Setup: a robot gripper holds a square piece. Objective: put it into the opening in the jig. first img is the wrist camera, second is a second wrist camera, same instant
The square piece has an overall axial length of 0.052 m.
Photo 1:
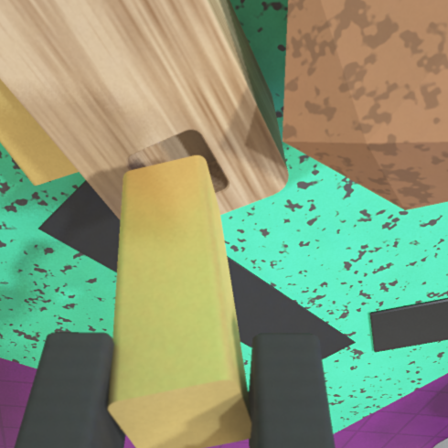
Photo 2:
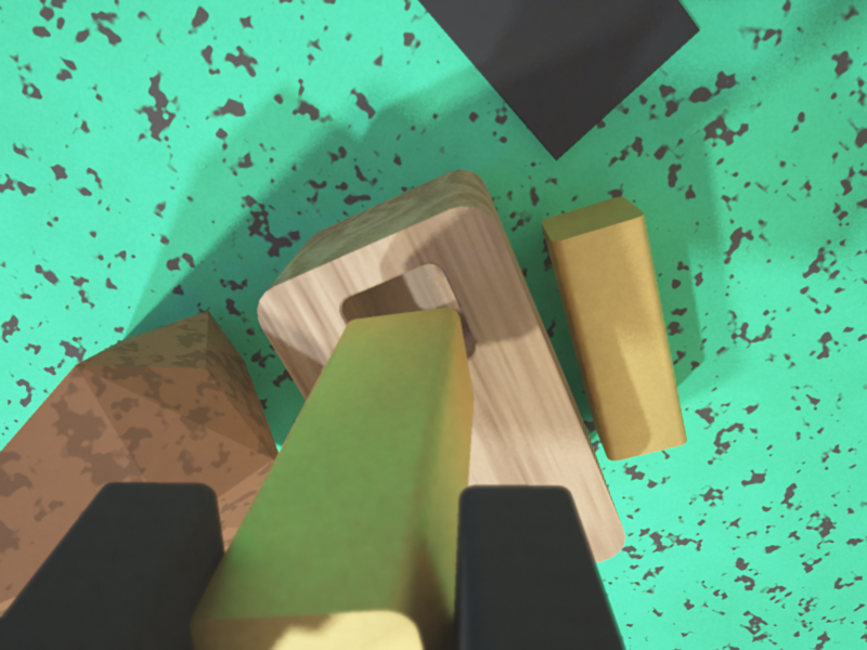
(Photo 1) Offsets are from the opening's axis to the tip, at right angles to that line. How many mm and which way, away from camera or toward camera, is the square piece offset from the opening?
1.5 mm toward the camera.
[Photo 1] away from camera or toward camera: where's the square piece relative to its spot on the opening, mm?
toward camera, 1.5 mm
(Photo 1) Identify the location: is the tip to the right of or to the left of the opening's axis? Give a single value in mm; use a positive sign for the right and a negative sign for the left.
-1.0
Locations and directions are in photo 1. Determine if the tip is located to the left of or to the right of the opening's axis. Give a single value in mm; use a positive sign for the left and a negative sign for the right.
+1.0
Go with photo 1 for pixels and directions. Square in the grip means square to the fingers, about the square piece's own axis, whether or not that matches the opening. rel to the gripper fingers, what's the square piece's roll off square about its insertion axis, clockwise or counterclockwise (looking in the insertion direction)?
counterclockwise
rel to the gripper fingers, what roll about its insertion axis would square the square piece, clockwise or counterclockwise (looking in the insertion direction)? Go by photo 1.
clockwise
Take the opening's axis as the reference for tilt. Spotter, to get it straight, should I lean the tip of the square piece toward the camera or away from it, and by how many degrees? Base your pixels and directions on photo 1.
Toward the camera, 2.2°
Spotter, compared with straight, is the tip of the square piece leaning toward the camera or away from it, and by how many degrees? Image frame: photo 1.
Away from the camera, 2.2°
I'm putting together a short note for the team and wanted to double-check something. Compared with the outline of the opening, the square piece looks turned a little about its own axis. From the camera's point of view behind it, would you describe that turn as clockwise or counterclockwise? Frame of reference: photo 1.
Clockwise
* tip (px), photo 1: (173,196)
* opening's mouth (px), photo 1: (178,173)
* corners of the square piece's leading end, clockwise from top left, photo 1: (120,172), (204,153), (221,217), (146,234)
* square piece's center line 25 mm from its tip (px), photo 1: (178,281)
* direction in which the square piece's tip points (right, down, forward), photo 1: [-0.10, -0.68, 0.72]
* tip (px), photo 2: (410,365)
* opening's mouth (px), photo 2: (409,329)
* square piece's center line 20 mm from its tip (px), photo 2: (389,443)
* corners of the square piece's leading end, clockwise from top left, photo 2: (342,320), (457,305), (476,407), (368,418)
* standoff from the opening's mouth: 10.0 mm
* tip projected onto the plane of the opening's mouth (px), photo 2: (414,337)
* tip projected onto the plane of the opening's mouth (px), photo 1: (174,168)
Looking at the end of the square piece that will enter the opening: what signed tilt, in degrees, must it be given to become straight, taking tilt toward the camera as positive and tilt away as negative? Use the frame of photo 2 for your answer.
-2.3°
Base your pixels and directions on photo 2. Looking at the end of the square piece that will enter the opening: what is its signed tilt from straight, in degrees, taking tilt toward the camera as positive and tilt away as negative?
2.3°
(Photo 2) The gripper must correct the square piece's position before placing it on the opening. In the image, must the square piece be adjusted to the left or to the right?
To the left
